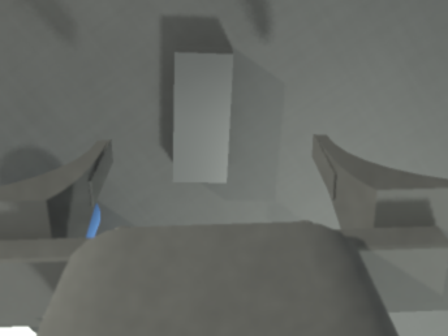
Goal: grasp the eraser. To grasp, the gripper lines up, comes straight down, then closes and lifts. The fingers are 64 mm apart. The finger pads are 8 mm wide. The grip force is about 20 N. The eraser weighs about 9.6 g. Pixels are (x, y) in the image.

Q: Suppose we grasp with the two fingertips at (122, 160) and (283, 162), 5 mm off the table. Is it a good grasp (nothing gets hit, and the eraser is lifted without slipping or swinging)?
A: Yes
